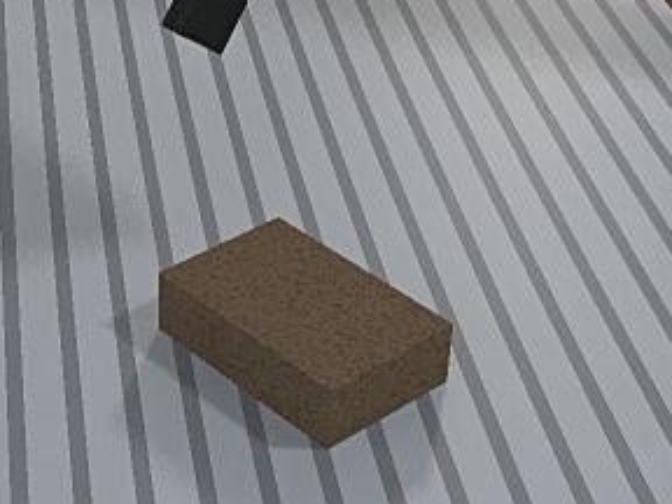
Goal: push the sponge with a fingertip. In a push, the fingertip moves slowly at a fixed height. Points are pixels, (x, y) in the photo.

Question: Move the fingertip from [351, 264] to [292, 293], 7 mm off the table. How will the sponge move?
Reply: It slides, and turns counterclockwise by about 15° (seen from above).
